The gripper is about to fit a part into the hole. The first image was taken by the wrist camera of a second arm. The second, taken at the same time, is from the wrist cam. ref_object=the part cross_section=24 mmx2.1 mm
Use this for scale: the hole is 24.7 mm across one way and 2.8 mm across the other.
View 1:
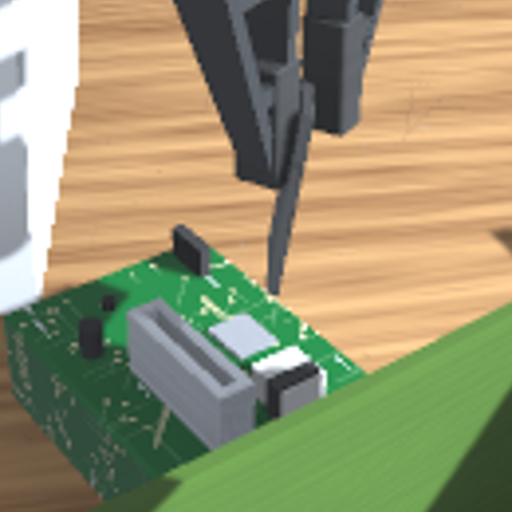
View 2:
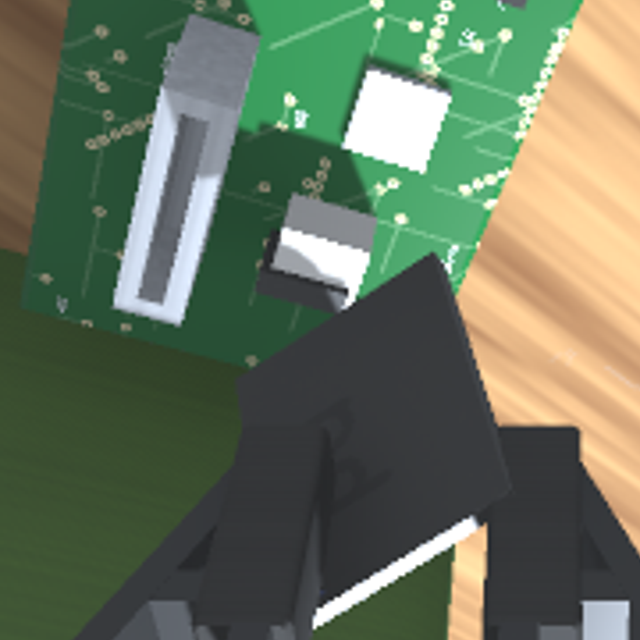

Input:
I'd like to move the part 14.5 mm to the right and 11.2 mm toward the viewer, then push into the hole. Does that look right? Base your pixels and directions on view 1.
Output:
Not yet. That move goes the wrong way. Tilt the part's tail end 9° to the left and 13° toward the viewer, pivoting on its leading end. Turn it 39° anticlockwise, as seen from its tail end. Move the part 14.5 mm to the left and 11.2 mm toward the viewer. Then guide it straight in.

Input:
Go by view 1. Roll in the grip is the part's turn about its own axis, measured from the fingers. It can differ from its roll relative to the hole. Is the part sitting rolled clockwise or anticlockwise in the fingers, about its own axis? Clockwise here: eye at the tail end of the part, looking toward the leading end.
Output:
anticlockwise

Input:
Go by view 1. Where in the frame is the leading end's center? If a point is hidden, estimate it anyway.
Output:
(272, 267)

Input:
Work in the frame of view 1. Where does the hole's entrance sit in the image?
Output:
(188, 346)

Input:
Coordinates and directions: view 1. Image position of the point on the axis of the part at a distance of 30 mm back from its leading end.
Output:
(305, 106)

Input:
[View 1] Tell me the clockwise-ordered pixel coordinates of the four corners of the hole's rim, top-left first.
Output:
(143, 313), (156, 307), (237, 381), (223, 387)

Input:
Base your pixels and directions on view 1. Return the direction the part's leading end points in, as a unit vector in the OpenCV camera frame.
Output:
[-0.19, 0.92, 0.35]

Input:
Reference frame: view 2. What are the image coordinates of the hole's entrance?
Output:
(171, 214)

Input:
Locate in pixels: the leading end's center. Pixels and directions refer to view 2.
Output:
(338, 320)

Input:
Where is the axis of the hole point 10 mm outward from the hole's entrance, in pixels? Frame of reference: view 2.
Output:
(149, 278)

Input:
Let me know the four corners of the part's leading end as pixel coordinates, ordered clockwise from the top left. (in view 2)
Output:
(235, 378), (432, 249), (444, 262), (248, 389)

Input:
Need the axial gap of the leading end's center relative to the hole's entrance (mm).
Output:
9.2 mm

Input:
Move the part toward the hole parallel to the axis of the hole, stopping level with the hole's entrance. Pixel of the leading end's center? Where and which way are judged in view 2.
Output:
(349, 262)

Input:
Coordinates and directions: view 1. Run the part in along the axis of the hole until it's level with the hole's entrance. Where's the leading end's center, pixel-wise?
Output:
(271, 308)

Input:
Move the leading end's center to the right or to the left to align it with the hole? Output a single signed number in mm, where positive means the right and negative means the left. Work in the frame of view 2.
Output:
-18.3

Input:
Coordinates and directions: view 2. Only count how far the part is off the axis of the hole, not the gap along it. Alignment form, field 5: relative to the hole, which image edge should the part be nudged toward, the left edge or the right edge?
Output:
Left edge
